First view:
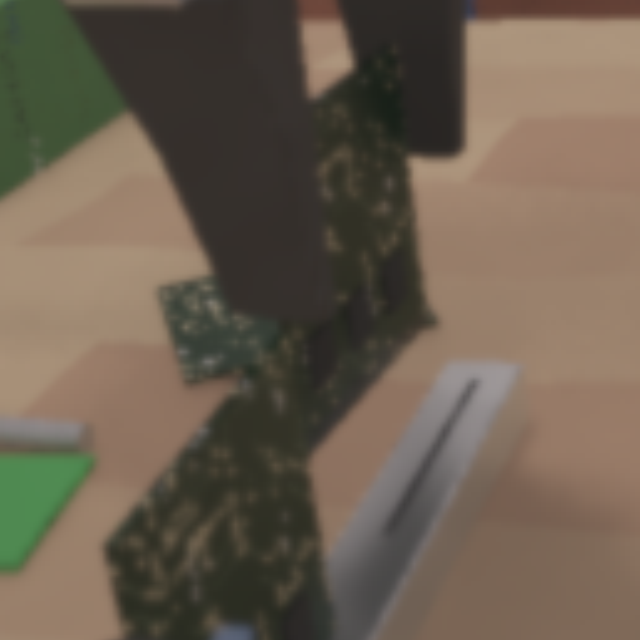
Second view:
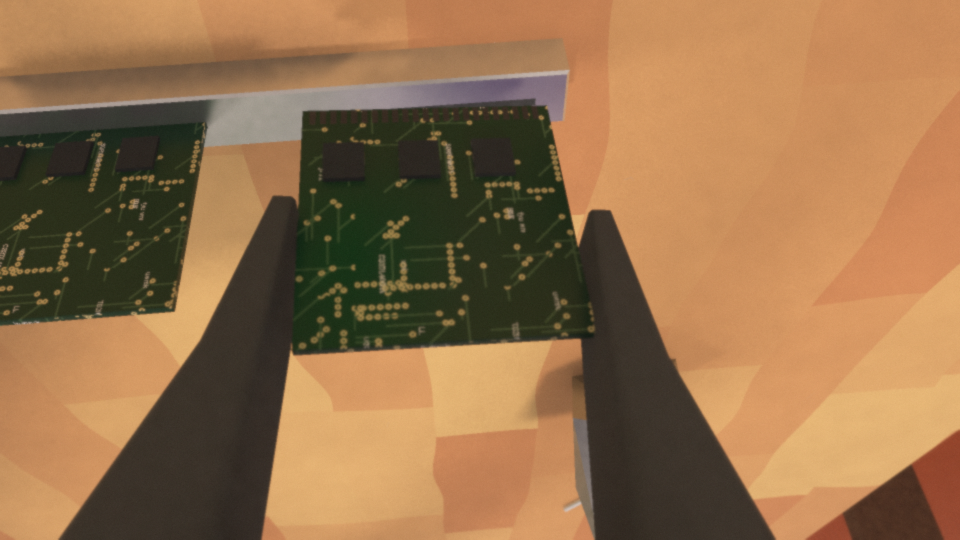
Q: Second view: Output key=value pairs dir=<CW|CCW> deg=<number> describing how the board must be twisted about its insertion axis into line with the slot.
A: dir=CCW deg=5

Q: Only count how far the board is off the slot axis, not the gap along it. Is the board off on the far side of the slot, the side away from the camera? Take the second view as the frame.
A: No
